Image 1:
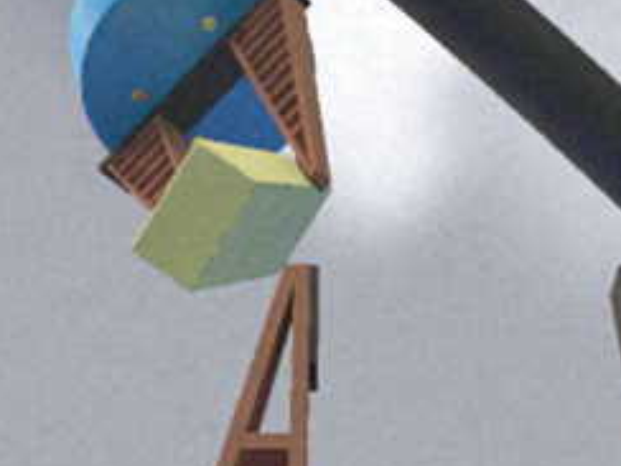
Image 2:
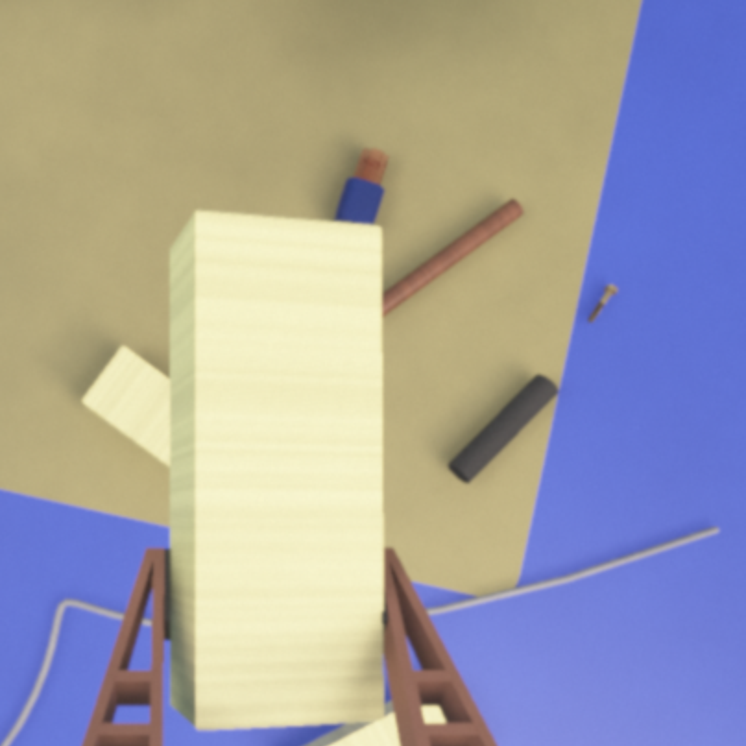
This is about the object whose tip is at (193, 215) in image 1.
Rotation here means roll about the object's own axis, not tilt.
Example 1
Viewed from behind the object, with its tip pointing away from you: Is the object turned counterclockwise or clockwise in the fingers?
Clockwise
